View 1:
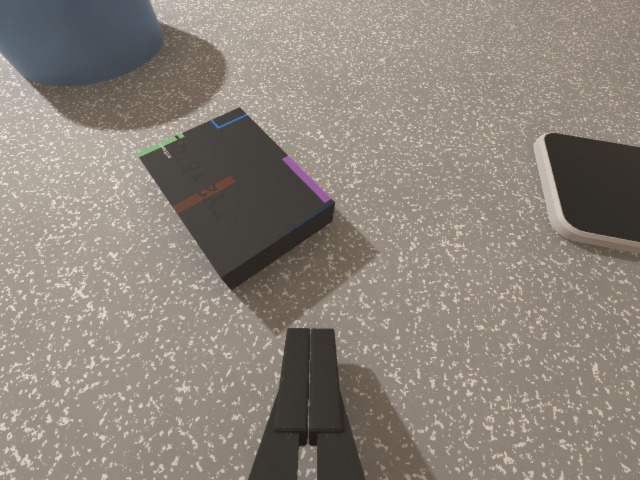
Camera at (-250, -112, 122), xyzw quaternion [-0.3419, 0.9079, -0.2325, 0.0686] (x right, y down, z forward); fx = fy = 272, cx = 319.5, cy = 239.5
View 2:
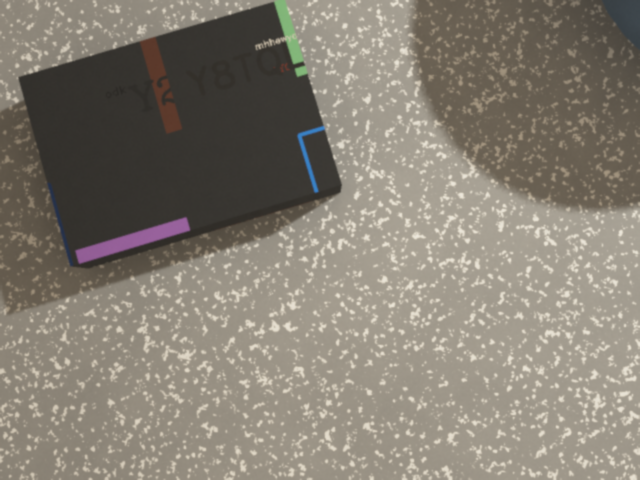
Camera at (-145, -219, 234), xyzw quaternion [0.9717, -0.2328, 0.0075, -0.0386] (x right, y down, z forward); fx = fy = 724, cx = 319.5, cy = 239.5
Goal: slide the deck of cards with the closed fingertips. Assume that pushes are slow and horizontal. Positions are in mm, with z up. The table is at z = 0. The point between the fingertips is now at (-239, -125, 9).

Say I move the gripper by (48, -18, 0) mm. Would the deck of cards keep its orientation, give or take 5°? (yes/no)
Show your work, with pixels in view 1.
The push goes from (310, 334) to (260, 234).
In view 1, it goes mostly up.
The center of mass is at (236, 188).
The push's line passes through the center of mass.
Pushing up, through the center of mass, slides it with almost no turn.
Answer: yes
